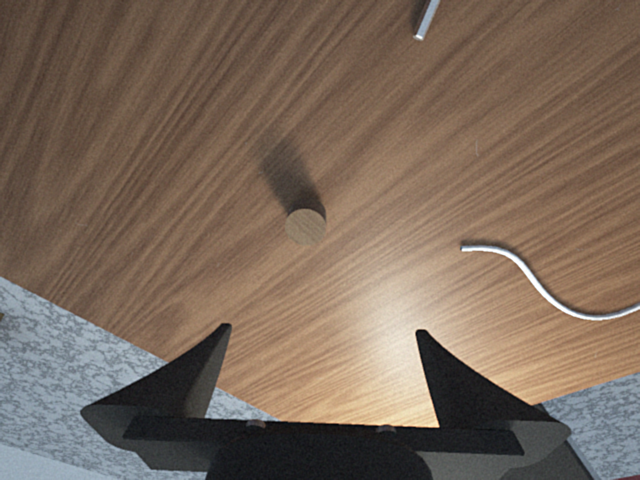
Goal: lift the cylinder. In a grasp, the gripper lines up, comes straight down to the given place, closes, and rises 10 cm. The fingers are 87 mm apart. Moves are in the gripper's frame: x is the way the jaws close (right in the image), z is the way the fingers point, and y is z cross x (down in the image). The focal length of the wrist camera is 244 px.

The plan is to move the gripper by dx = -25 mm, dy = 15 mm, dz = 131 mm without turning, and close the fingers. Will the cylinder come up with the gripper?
Yes
